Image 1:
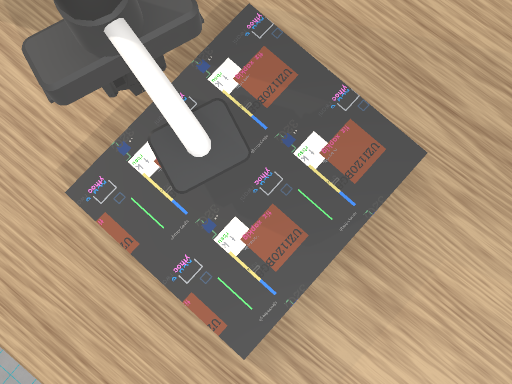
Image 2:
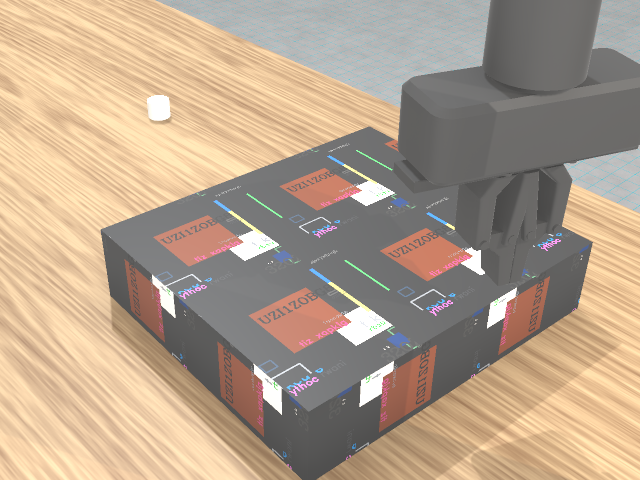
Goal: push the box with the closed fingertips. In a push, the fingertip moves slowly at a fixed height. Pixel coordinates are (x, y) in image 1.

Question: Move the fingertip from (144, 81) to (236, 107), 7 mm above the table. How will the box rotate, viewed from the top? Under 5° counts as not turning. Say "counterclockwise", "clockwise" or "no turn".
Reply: clockwise
